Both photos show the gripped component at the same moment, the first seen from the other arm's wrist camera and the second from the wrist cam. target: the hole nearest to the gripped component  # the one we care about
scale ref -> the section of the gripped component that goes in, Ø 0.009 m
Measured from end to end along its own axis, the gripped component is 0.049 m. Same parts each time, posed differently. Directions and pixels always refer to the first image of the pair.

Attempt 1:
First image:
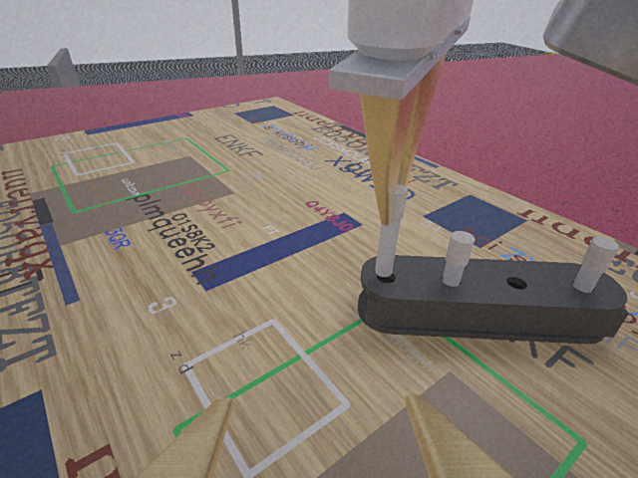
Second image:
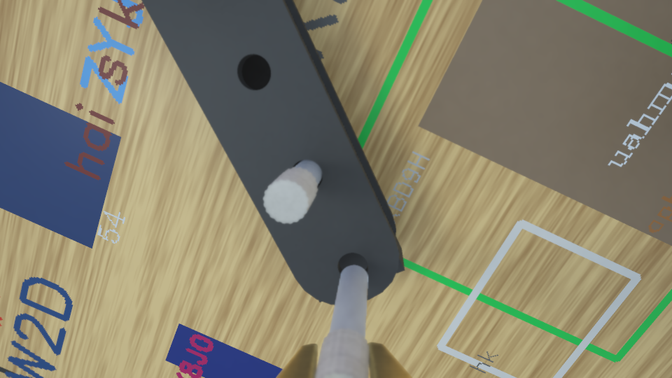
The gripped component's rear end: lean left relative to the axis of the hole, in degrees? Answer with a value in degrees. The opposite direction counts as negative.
0

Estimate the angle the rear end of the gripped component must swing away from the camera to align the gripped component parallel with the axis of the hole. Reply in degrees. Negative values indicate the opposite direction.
0
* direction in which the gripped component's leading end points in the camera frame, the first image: [-0.02, 0.82, 0.57]

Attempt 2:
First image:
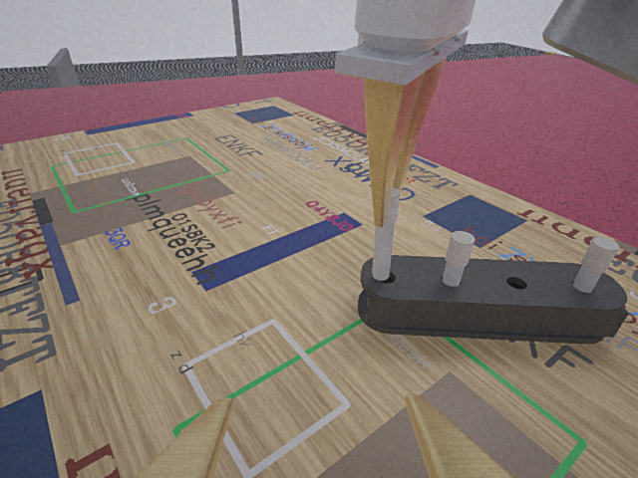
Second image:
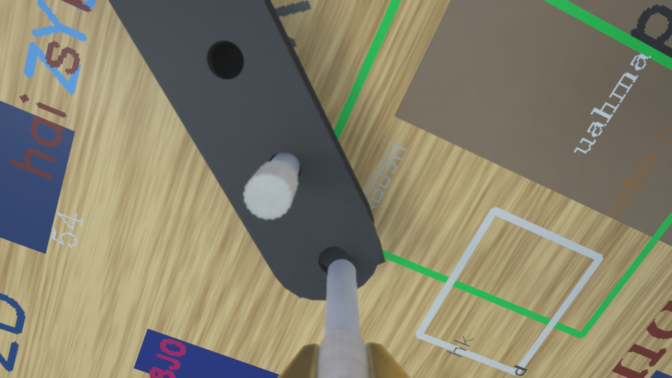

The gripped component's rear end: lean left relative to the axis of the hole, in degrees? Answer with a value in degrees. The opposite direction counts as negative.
2

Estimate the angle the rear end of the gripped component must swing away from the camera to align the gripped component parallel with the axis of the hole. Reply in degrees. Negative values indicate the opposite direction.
-1
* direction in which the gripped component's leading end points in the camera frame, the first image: [0.02, 0.84, 0.55]

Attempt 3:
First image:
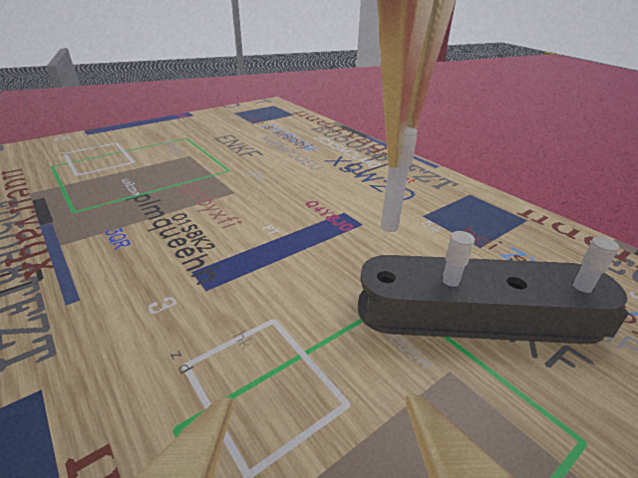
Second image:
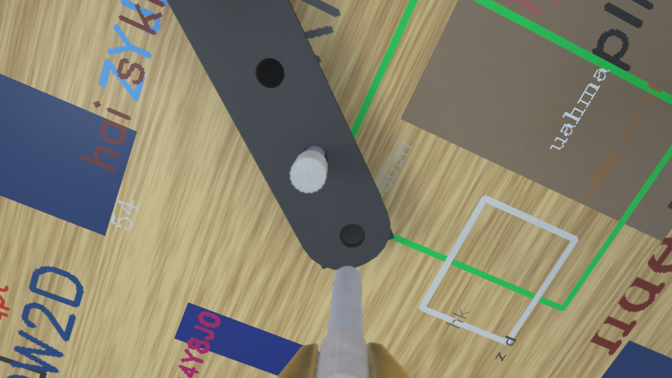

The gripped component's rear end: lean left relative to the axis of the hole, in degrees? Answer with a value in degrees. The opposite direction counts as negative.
-1

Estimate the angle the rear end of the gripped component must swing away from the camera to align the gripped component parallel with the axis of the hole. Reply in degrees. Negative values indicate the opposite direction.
-3
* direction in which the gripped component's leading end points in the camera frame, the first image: [-0.04, 0.85, 0.53]

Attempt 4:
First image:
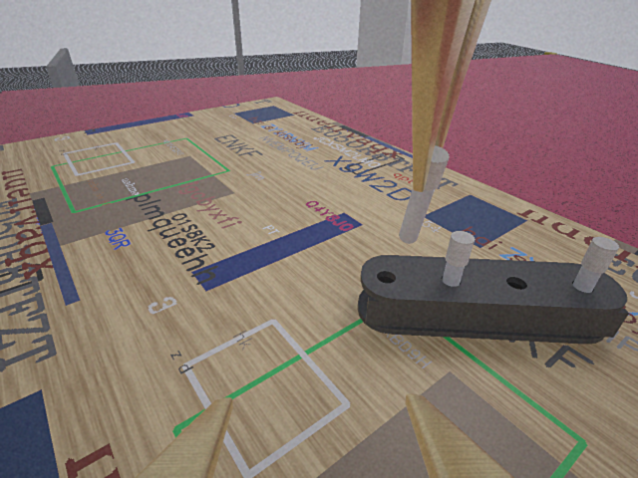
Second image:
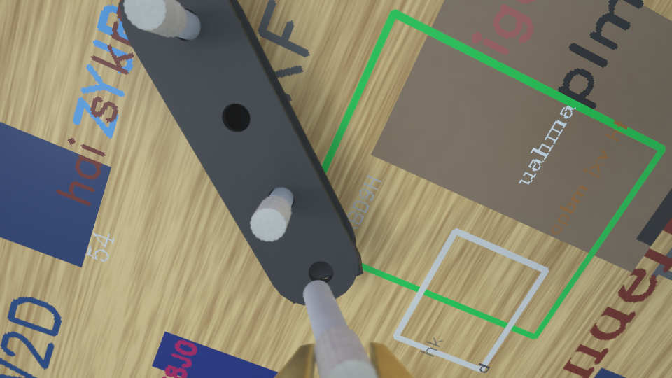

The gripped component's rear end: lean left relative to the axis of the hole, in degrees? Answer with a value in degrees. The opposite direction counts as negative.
-5

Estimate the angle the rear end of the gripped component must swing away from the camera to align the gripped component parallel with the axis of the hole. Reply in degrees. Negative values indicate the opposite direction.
13
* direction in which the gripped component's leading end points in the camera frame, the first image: [-0.05, 0.66, 0.75]

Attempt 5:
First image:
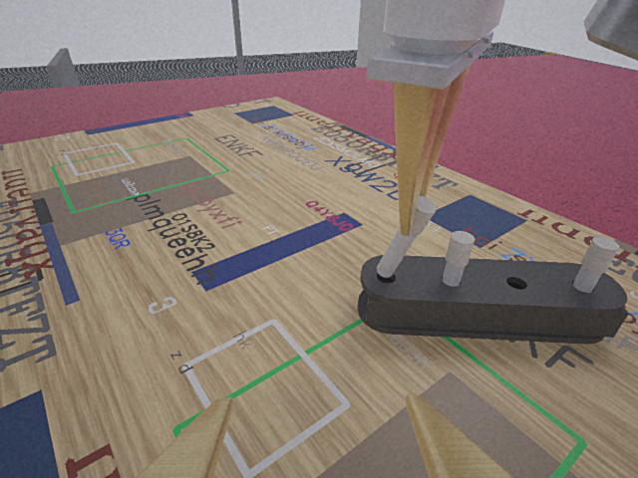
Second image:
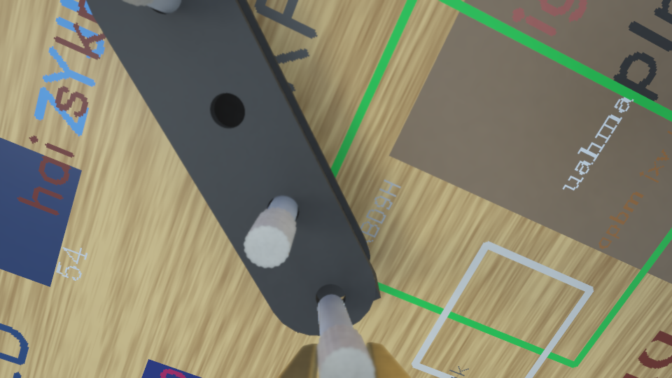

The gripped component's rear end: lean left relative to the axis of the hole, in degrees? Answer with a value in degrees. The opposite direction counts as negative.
-15

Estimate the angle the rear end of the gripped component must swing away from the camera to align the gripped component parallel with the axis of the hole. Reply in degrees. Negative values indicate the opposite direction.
10
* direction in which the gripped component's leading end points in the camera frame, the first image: [-0.24, 0.66, 0.72]

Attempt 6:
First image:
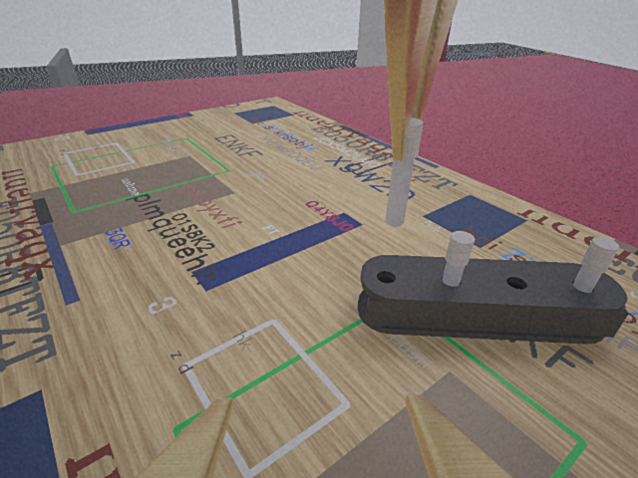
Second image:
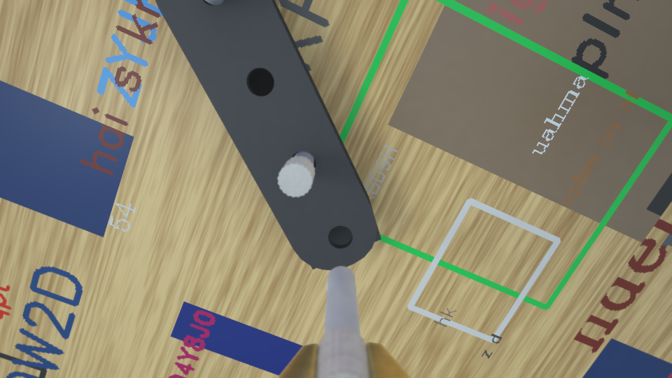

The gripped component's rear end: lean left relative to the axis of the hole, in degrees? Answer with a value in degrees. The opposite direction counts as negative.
0

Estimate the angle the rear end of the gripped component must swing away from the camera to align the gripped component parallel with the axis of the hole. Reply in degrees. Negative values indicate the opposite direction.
0
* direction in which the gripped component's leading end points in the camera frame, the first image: [-0.02, 0.82, 0.57]
